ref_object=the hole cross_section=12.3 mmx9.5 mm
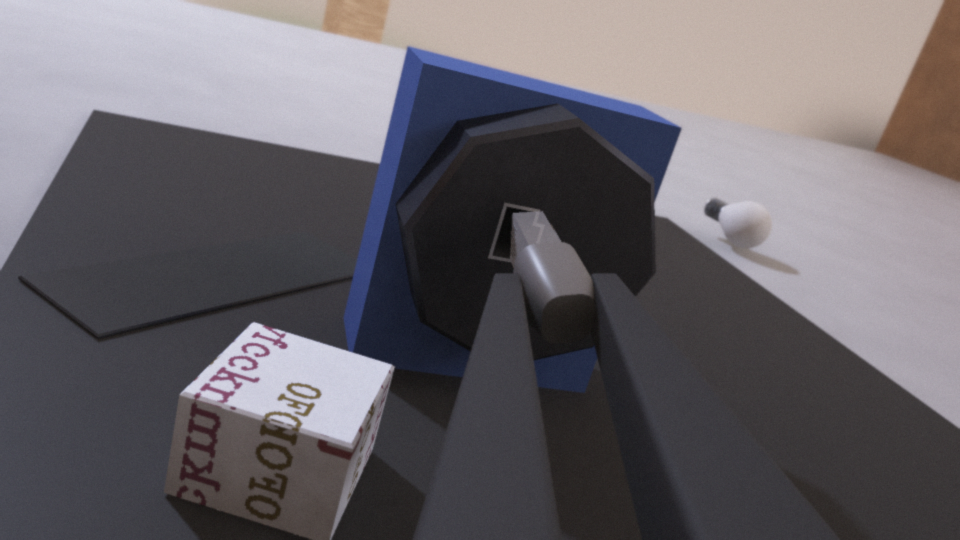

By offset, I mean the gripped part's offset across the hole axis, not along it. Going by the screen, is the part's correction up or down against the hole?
The correction is down on the screen.
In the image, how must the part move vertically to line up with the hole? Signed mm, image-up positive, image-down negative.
-3.3 mm
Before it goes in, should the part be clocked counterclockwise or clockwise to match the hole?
clockwise
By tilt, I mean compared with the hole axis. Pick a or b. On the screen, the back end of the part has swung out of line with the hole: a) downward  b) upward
a
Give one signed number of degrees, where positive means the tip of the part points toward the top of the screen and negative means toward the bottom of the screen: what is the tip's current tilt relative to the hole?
8
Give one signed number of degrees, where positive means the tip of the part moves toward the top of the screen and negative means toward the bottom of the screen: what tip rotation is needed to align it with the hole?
-8
